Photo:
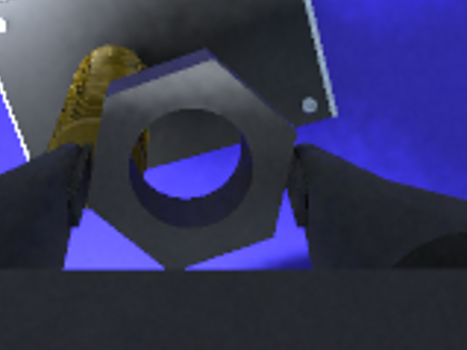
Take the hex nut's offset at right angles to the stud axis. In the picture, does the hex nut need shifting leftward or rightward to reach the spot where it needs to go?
It needs shifting leftward.
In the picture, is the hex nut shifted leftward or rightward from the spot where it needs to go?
It's shifted rightward.
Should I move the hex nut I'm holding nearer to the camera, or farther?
I should move it farther.
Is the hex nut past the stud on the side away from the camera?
No
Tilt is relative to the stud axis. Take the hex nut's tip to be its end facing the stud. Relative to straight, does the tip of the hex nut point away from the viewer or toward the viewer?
away
